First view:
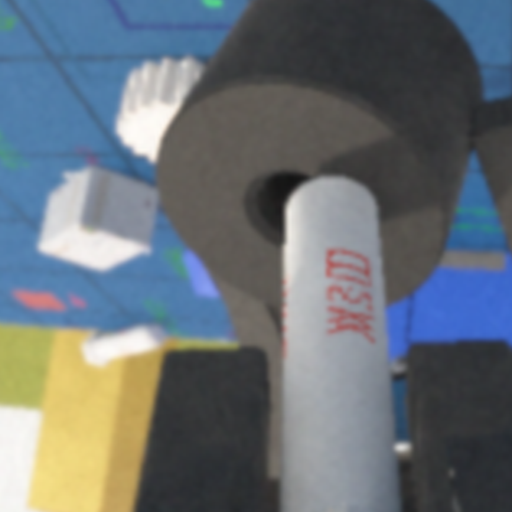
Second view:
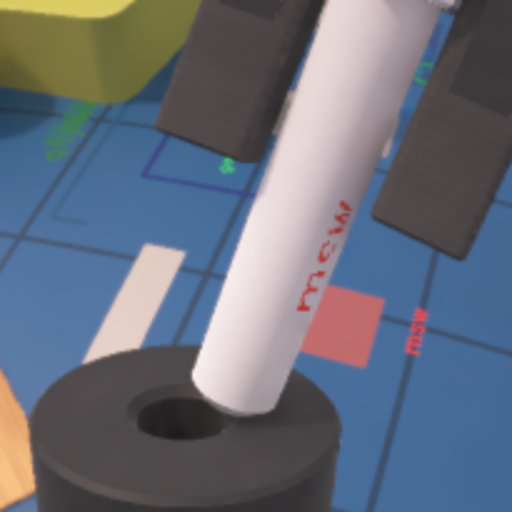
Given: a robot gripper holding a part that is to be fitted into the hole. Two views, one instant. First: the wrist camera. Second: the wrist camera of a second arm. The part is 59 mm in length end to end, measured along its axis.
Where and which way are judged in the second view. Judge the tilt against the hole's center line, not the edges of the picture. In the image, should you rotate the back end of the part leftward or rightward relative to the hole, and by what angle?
Leftward, 16°
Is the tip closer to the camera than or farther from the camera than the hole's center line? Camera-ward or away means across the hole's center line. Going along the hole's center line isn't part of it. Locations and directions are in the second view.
Farther
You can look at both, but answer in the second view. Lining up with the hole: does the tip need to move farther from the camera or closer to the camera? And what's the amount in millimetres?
1 mm closer
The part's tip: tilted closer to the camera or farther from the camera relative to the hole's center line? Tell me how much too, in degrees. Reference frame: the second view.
2 deg farther
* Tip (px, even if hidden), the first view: [331, 205]
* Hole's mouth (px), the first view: [295, 213]
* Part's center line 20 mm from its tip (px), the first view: [334, 315]
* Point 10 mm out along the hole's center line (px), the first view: [271, 266]
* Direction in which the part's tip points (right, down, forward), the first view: [-0.01, -0.68, 0.73]
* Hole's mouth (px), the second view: [182, 410]
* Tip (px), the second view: [230, 399]
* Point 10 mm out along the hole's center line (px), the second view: [183, 335]
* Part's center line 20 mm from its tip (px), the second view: [287, 251]
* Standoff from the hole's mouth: 1 mm
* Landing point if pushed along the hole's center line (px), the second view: [230, 407]
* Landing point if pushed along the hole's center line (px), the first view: [334, 199]
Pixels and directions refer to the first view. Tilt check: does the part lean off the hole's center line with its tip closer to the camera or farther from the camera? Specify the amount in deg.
10 deg farther
